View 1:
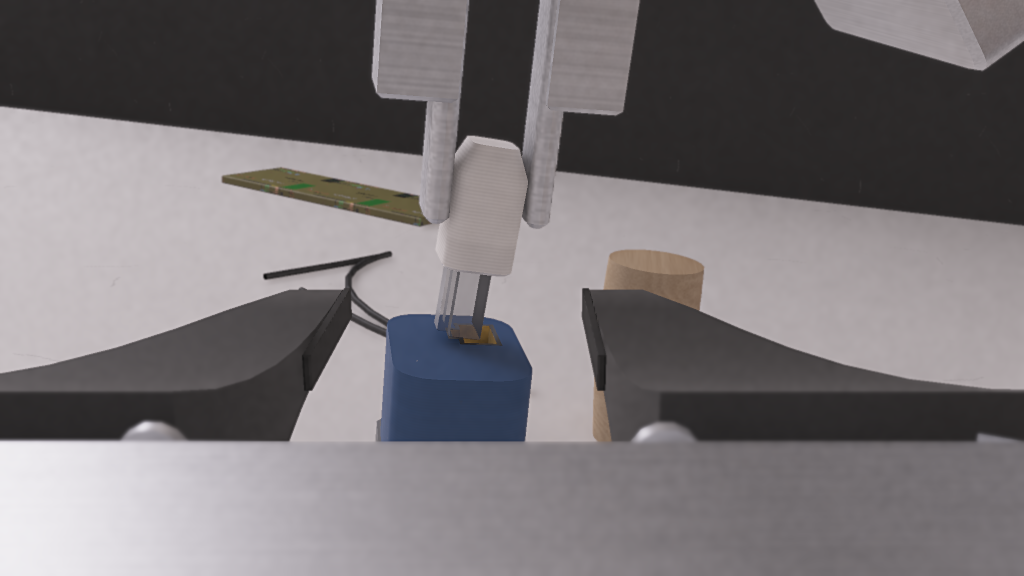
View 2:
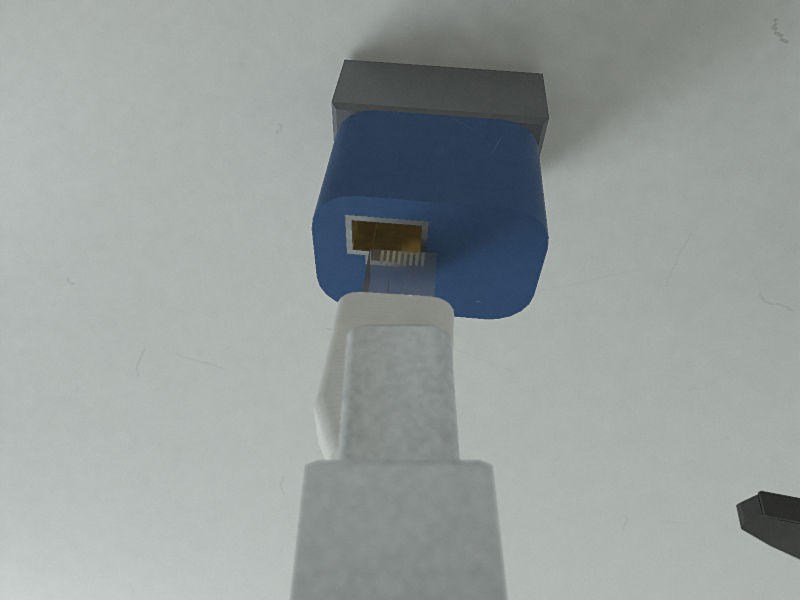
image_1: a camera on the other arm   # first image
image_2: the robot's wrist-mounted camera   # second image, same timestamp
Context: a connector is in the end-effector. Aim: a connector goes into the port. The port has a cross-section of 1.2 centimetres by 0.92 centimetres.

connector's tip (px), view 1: (460, 329)
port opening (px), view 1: (477, 334)
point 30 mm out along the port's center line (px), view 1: (489, 200)
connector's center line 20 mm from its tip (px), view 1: (476, 240)
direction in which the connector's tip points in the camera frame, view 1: [-0.18, 0.95, 0.26]
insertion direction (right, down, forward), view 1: [-0.09, 0.96, 0.28]
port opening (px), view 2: (386, 238)
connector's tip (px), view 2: (403, 264)
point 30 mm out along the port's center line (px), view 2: (364, 383)
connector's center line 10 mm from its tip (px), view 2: (398, 303)
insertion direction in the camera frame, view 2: [0.09, -0.74, 0.67]
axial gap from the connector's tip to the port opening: 1.9 mm
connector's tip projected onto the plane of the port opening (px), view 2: (404, 256)
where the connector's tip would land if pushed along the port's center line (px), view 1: (459, 338)

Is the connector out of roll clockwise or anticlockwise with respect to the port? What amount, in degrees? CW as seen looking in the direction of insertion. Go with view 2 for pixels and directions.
1.7 deg anticlockwise

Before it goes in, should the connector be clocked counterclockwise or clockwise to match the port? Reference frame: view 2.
clockwise

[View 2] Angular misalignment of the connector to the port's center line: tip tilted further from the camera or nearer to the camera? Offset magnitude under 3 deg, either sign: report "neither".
further

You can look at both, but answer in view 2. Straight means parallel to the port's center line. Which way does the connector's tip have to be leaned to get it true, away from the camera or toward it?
Toward

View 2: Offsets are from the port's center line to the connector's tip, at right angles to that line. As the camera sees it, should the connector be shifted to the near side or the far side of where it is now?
the near side

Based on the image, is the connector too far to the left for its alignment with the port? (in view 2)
No
